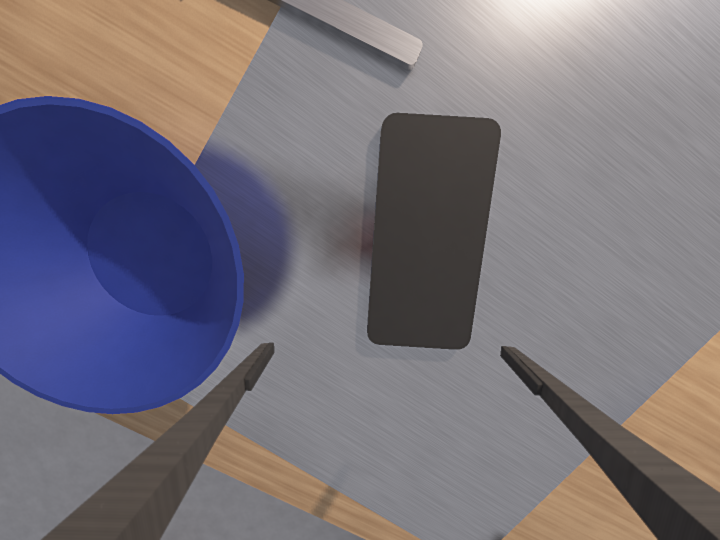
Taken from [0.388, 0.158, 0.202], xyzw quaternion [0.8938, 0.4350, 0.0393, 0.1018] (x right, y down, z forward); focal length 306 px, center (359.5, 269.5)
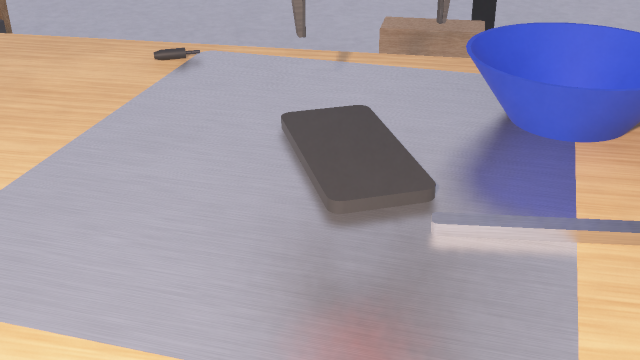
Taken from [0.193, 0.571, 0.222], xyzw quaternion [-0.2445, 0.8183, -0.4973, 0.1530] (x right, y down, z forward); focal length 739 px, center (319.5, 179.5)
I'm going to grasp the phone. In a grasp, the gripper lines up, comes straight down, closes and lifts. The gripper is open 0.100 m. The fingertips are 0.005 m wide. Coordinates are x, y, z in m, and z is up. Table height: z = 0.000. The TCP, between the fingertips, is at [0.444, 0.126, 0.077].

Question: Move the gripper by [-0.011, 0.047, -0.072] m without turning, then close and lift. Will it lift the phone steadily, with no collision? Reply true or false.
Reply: true

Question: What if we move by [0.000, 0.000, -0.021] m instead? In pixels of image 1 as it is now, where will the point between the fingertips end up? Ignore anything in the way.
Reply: [383, 329]

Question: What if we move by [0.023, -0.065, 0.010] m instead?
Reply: [304, 476]

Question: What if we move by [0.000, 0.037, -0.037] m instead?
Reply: [436, 279]
